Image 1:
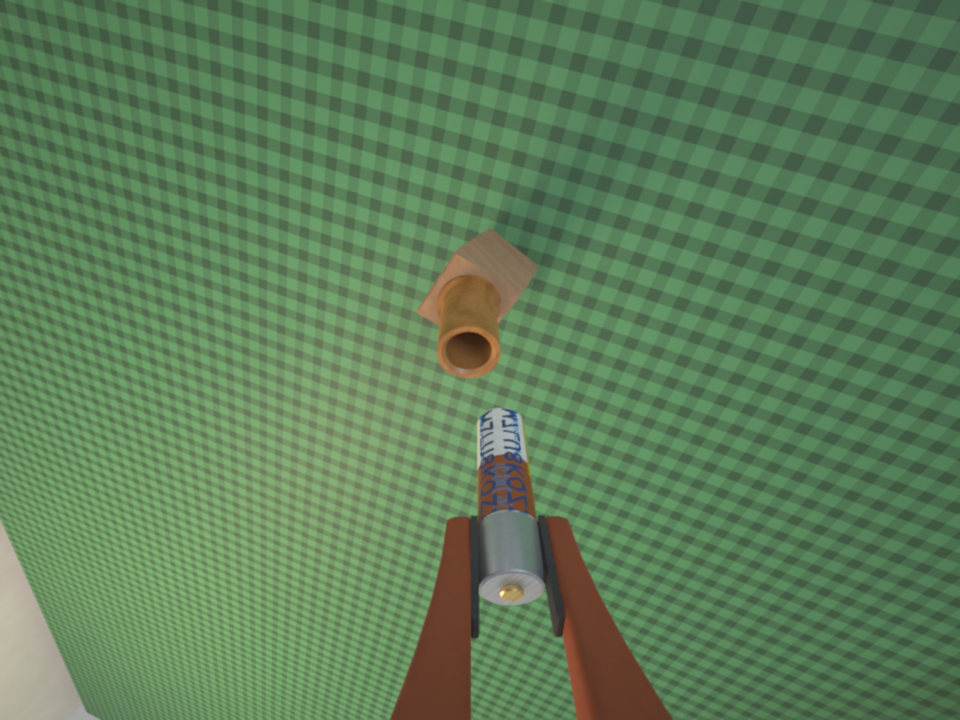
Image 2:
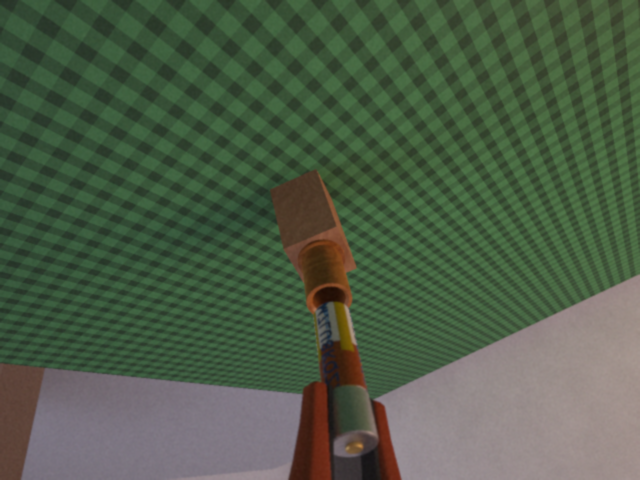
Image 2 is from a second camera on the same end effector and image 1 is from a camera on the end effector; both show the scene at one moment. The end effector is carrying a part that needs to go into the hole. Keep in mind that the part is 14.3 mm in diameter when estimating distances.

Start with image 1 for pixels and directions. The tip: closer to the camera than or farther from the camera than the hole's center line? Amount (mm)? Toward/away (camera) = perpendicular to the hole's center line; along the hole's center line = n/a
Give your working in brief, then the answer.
Image 1: tip at (500, 424), hole at (468, 353)
Image 2: tip at (331, 314), hole at (329, 301)
Let g be the gap along the axis, d the offset away from image 1's camera, and s the offset to the right in image 1
s ≈ 9.3 mm
In image 1 it looks 21.7 mm out along the axis: 0.59 g + 0.81 d - 0.04 s = 21.7
In image 2 it looks 5.2 mm out along the axis: 0.68 g - 0.56 d - 0.47 s = 5.2
Solving: g = 22.8 mm, d = 10.6 mm
Answer: farther, 10.6 mm
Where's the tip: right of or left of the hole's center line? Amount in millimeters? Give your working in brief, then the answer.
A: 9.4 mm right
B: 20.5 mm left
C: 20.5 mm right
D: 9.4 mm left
Tip at (500, 424), hole at (468, 353)
Gap along the axis ≈ 22.8 mm
Pushed straight in, it lands at (496, 377)
Its miss has a component of 27.4 px right
Scale that way ≈ 2.93 px/mm
Offset = 27.4 / 2.93 = 9.4 mm
Answer: A
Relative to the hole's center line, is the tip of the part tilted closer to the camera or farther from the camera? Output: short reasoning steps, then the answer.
If it were straight, the part would be seen about 46° from end-on
It's seen about 43° from end-on
Its back end leans 46 - 43 = 3° closer to the camera, so its tip points farther from the camera
Answer: farther
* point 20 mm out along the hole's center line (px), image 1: (468, 393)
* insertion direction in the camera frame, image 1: [-0.02, -0.60, 0.80]
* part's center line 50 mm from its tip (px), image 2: (353, 445)
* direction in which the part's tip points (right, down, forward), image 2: [-0.10, -0.57, 0.81]
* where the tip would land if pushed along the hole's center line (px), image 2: (324, 277)
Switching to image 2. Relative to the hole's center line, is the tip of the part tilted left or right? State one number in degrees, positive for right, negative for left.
1
